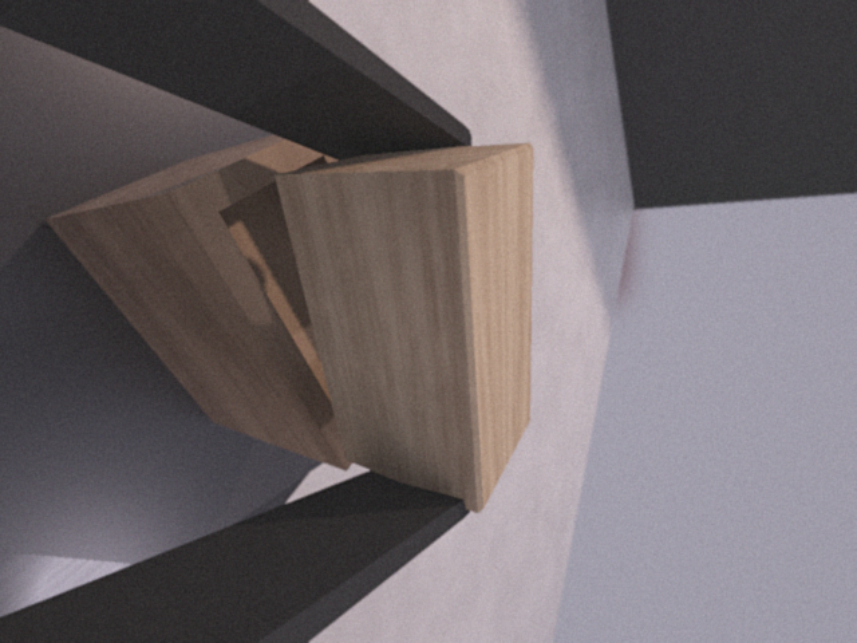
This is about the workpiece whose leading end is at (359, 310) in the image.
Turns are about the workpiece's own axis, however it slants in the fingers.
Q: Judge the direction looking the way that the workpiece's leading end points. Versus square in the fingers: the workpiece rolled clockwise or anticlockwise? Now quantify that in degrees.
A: Anticlockwise, 26 degrees
